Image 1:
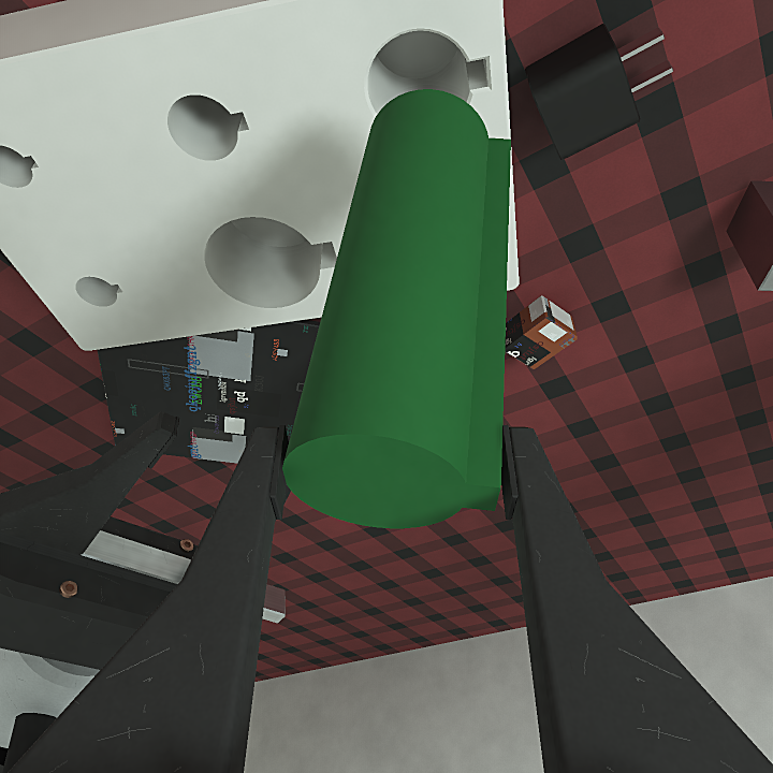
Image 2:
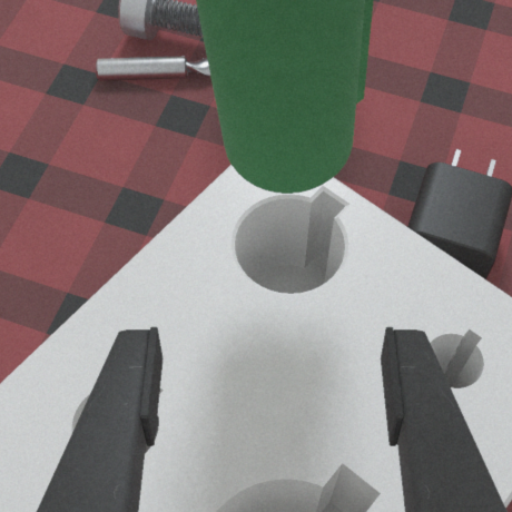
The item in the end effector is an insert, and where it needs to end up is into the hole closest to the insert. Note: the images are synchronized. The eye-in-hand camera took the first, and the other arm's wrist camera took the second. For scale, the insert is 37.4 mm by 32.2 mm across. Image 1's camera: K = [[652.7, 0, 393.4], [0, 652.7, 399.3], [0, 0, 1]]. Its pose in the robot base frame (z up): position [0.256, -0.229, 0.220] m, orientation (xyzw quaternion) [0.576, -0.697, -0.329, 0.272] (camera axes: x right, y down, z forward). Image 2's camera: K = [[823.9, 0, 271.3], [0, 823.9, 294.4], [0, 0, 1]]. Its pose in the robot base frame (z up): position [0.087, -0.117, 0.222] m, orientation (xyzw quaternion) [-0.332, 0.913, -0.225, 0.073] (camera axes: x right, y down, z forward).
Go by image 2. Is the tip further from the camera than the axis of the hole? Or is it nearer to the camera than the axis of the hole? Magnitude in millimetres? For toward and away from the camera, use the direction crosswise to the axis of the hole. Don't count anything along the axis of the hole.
4.2 mm further
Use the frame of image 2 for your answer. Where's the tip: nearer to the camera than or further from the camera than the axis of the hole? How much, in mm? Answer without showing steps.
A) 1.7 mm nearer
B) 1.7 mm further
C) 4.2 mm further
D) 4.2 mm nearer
C
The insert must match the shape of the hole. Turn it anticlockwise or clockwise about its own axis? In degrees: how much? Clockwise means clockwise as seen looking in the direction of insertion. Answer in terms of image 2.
11° anticlockwise
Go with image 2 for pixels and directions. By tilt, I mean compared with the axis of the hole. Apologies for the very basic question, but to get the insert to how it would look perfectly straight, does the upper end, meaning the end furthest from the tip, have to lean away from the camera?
Yes
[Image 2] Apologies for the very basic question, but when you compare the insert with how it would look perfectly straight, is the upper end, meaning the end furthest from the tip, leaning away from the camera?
No
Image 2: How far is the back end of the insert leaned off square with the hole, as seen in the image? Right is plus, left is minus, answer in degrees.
-3°
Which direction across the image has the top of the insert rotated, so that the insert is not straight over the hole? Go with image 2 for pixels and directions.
Left
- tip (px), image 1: [428, 148]
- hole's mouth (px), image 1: [419, 87]
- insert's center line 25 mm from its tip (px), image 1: [419, 206]
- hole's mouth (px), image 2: [290, 243]
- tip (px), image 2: [288, 135]
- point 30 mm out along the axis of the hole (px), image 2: [294, 183]
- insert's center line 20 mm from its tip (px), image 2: [285, 88]
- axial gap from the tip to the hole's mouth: 44.4 mm
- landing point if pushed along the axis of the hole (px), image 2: [283, 230]
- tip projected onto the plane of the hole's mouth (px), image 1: [423, 72]
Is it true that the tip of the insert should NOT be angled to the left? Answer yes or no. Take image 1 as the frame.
no
